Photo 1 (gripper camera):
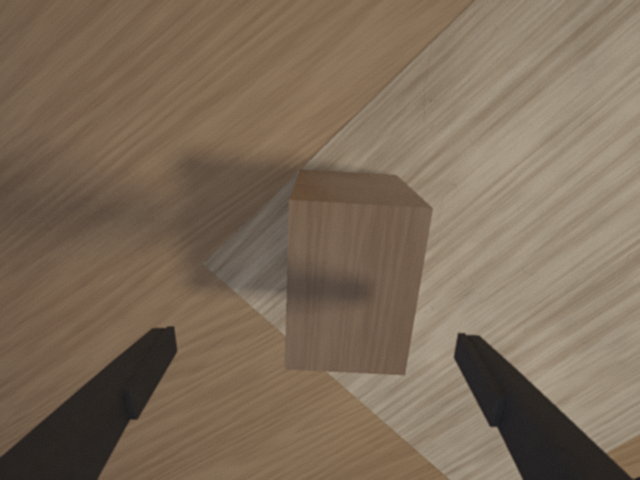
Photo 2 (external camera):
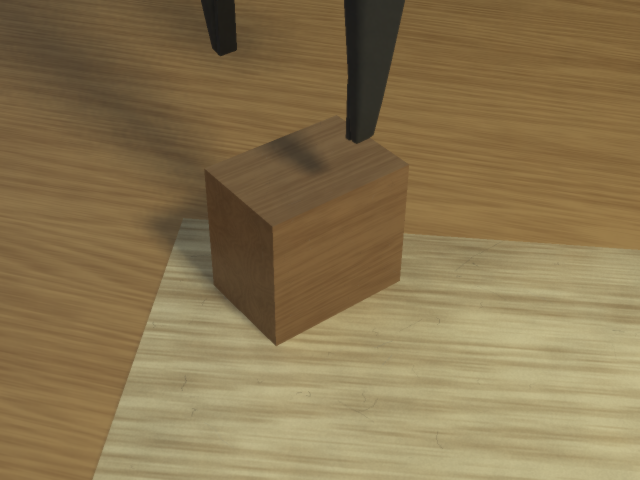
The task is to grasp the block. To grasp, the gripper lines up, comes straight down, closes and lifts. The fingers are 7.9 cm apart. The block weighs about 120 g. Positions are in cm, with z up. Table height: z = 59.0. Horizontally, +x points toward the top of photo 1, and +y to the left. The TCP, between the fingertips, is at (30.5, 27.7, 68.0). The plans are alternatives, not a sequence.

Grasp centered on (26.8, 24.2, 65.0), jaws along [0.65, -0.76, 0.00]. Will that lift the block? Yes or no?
No

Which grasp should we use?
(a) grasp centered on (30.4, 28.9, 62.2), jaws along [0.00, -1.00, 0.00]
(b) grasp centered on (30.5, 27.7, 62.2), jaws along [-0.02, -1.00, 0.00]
(b)

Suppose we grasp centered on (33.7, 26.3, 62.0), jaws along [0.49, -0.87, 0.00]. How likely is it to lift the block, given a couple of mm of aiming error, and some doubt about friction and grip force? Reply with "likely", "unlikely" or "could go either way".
unlikely

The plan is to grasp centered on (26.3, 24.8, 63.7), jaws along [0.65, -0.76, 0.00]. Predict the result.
It slips out as the fingers close.

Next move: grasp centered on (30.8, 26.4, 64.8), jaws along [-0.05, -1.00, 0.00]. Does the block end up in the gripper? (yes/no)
yes

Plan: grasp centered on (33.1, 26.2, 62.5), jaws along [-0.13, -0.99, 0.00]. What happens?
It's held firmly, and lifts cleanly.
